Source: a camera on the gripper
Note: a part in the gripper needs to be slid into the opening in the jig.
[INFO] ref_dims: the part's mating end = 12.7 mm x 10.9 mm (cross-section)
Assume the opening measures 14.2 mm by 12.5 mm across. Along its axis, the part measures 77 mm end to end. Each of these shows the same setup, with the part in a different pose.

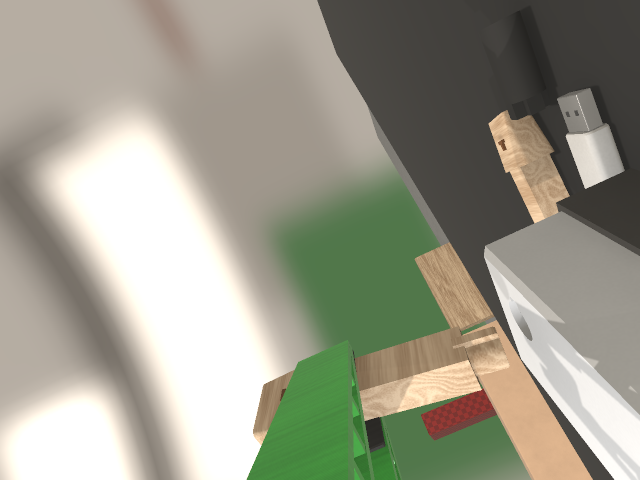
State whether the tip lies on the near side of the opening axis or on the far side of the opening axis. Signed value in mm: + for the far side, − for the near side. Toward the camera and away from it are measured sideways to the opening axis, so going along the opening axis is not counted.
-5

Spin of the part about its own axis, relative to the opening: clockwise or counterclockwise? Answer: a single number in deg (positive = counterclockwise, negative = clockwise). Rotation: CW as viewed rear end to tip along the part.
-3

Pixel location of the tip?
[502, 347]

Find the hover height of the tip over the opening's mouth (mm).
9

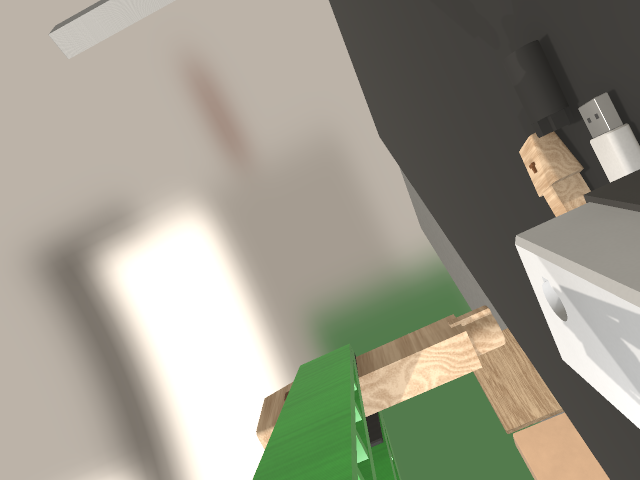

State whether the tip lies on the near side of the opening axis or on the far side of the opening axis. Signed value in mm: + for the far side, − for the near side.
0

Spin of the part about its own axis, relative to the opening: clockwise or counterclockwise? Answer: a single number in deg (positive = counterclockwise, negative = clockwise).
0

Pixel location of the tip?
[496, 326]

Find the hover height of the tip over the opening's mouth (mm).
18

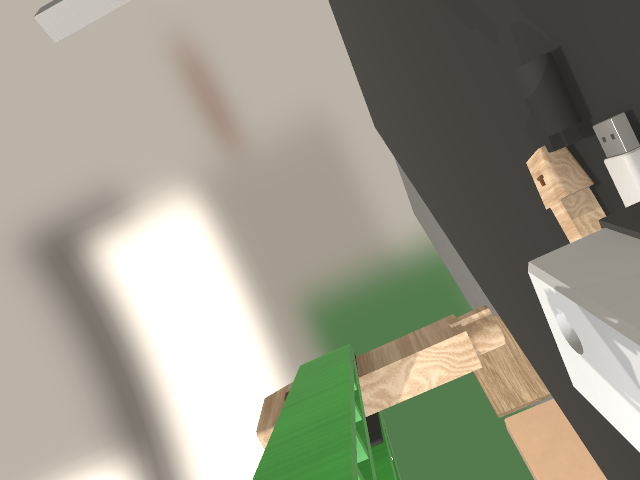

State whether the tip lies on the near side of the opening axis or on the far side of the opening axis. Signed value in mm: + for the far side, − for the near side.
+1

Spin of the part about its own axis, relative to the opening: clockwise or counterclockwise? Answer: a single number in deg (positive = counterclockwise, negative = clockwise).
+2

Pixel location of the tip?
[496, 326]

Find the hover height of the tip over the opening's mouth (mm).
17

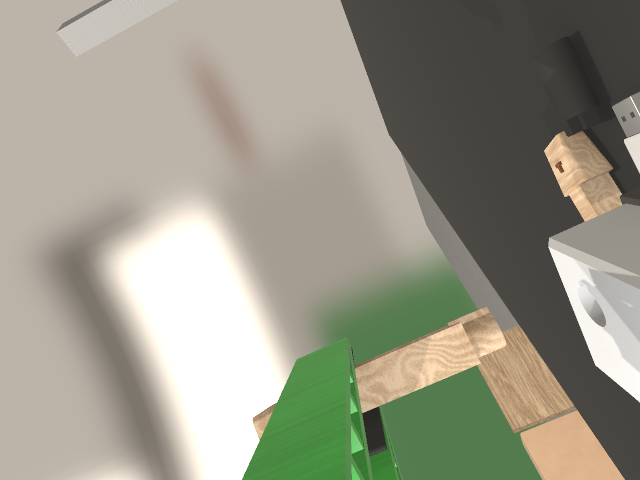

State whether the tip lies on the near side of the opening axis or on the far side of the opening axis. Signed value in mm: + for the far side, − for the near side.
+1

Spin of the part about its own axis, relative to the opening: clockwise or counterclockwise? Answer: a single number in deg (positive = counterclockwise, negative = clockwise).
+22

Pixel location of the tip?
[497, 328]

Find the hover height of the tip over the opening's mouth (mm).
26

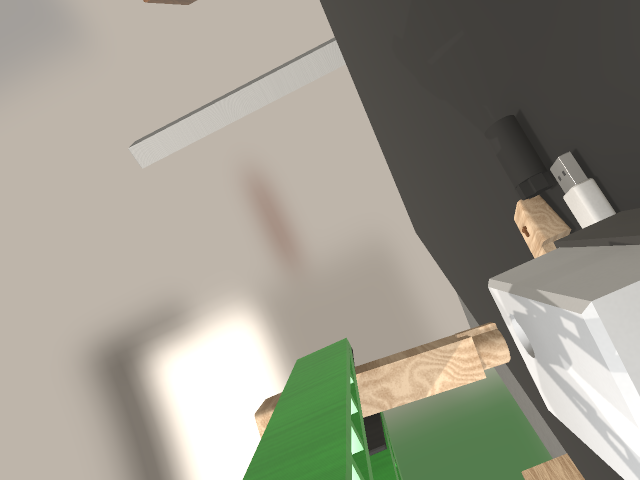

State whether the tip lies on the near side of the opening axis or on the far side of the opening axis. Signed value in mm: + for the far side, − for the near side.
+3

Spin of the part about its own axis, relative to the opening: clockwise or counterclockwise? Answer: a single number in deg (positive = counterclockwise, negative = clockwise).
+2

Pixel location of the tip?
[501, 344]

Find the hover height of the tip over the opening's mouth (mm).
6

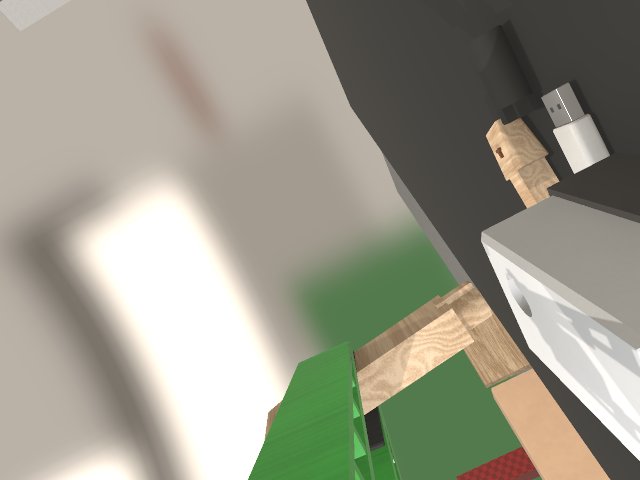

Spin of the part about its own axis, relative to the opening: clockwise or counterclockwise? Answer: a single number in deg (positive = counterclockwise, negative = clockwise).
+5

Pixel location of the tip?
[481, 299]

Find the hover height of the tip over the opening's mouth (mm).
10
